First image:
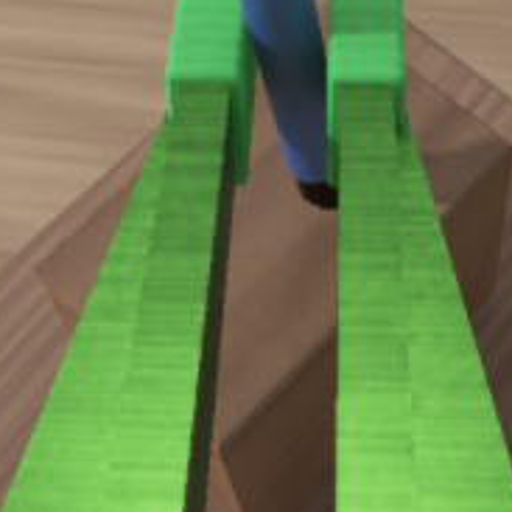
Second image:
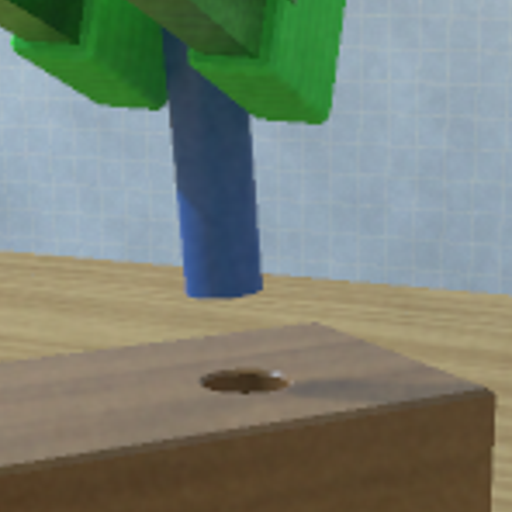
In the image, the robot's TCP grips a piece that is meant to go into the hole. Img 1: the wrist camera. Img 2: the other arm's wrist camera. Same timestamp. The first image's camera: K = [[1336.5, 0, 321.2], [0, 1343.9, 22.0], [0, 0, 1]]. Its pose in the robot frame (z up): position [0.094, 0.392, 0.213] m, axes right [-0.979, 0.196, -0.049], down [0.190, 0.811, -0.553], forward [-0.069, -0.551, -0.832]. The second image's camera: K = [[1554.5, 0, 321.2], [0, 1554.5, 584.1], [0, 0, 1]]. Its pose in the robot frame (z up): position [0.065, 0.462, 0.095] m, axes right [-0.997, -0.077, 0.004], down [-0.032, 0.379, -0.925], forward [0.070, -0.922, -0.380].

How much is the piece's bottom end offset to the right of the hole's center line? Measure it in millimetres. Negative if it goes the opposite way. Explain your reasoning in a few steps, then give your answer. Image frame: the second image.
Leading end at (224, 290), hole at (246, 380)
Gap along the axis ≈ 9.3 mm
Pushed straight in, it lands at (226, 383)
Its miss has a component of 20.1 px left
Scale that way ≈ 9.98 px/mm
Offset = 20.1 / 9.98 = 2.0 mm
Answer: -2.0
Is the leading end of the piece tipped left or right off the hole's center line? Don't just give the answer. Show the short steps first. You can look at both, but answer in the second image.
Leading end at (224, 290)
10 mm back along its center line: (215, 186)
If it were straight, that would be at (222, 185)
The difference has a component of 6.5 px left
At about 10.53 px/mm, that's 6.5 / 10.53 = 0.6 mm
Its upper end leans asin(0.6 / 10) = 3° that way, so its leading end points right
Answer: Right
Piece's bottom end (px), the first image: (315, 155)
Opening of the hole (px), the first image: (331, 177)
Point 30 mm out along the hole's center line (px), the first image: (319, 56)
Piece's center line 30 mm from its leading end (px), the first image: (285, 32)
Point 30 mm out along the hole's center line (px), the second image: (241, 67)
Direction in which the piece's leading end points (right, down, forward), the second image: [0.06, 0.92, 0.40]
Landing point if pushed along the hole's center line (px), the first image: (319, 189)
